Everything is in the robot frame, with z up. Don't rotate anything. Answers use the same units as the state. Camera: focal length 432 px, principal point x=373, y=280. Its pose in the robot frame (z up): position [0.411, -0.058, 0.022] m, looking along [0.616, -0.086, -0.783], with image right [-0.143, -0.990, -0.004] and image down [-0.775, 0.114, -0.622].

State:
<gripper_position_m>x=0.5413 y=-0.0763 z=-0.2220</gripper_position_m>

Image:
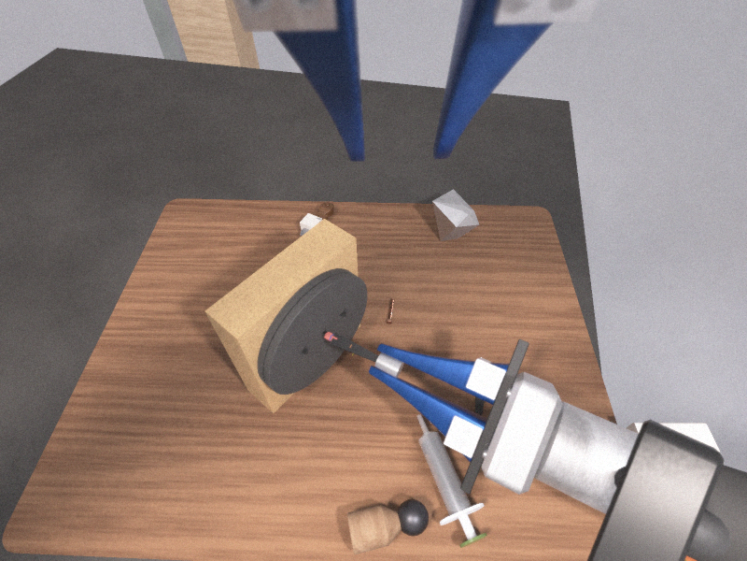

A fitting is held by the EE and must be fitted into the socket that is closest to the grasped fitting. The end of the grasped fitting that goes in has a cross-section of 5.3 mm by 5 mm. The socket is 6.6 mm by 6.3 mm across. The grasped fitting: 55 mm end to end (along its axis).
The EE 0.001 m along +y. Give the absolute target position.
x=0.5413 y=-0.0753 z=-0.2220
